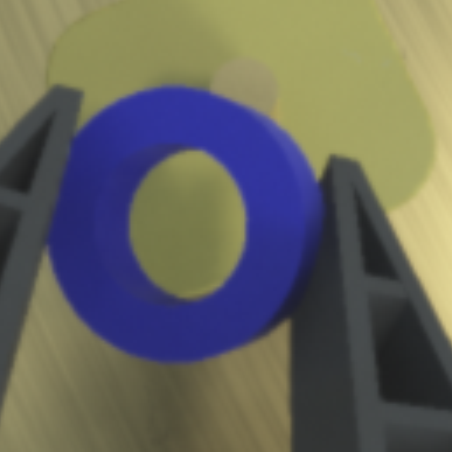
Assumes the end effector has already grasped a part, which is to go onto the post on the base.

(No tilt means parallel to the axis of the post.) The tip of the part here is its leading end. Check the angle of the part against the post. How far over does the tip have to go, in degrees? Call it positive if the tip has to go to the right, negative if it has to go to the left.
-15.3°
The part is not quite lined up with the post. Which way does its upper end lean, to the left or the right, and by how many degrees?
To the left, 15.3°
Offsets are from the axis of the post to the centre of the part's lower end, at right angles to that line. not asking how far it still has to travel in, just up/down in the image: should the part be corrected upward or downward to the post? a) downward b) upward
b
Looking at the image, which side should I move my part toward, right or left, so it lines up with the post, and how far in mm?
Right, 4.9 mm
